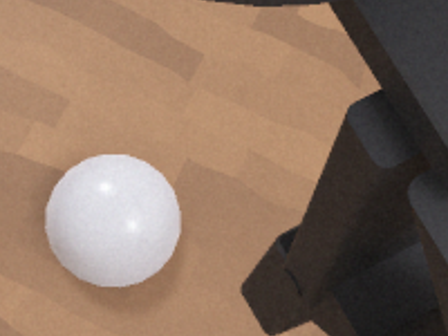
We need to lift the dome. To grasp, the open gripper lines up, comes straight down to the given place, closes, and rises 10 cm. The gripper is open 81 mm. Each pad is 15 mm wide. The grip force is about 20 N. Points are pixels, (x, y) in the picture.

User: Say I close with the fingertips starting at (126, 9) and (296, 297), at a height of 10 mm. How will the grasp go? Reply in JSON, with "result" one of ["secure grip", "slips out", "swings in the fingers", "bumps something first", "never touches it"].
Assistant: {"result": "never touches it"}
